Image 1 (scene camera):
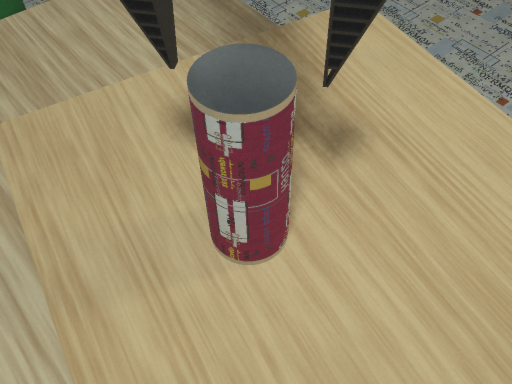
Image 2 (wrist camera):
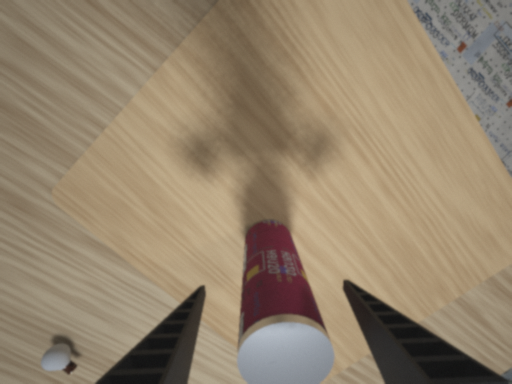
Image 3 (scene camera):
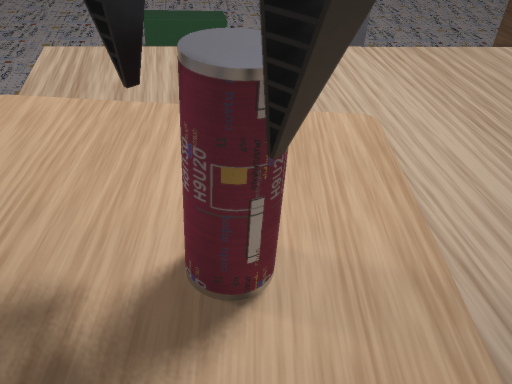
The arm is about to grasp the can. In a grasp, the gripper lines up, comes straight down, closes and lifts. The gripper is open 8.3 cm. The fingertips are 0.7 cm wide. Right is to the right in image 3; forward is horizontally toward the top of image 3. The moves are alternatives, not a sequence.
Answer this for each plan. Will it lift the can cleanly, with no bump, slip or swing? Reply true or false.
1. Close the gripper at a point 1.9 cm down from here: false
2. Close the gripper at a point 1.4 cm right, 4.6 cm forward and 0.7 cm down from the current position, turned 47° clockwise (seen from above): false
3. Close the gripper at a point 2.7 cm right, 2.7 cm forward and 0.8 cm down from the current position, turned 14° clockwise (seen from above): true
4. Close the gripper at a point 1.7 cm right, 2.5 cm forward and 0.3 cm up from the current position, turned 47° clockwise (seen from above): true
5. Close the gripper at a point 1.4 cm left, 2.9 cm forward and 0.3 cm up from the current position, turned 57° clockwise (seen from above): false
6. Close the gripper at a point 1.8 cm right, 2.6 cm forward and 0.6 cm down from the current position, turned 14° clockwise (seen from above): true
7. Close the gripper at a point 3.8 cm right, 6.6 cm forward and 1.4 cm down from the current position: false
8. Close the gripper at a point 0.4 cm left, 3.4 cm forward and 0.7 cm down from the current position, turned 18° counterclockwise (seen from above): false
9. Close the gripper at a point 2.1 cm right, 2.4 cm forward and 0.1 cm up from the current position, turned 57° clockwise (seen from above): true
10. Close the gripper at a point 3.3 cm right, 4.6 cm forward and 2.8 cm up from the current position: false
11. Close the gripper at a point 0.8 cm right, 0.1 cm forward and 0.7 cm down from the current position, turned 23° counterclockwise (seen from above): false
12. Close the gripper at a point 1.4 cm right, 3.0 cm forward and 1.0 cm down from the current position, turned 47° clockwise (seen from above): true
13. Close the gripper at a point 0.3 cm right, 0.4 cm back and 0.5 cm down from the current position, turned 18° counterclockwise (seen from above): false
